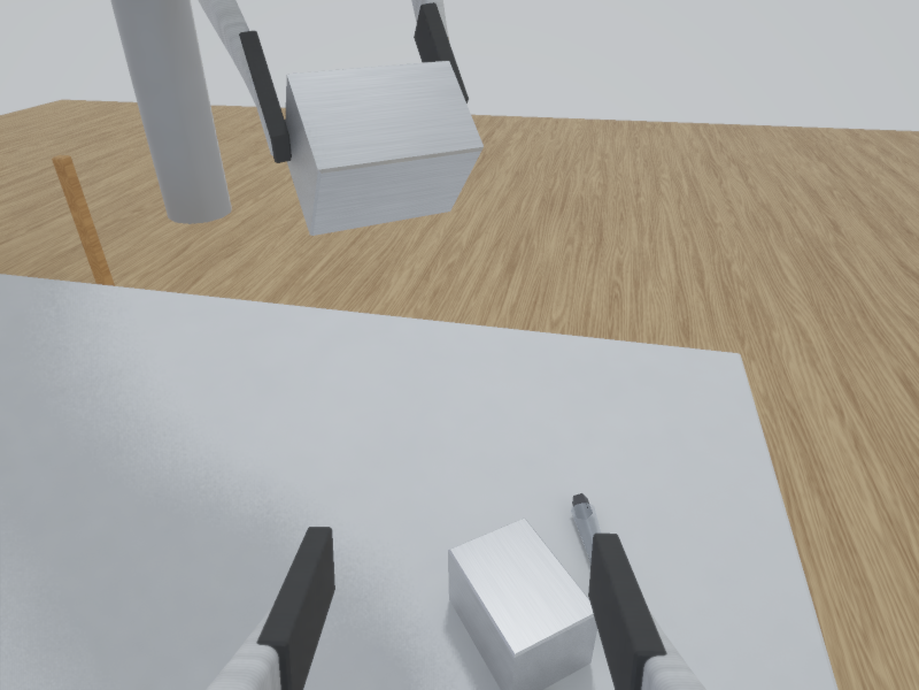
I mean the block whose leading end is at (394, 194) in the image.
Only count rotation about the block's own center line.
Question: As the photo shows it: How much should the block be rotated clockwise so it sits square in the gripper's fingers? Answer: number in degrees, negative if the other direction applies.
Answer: -7

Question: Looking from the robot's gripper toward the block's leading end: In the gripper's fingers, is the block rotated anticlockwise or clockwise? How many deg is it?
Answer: Anticlockwise, 7°

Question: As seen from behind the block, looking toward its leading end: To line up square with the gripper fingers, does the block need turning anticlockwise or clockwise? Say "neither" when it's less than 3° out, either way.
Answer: Clockwise

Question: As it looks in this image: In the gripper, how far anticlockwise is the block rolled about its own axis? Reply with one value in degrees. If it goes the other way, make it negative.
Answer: -7
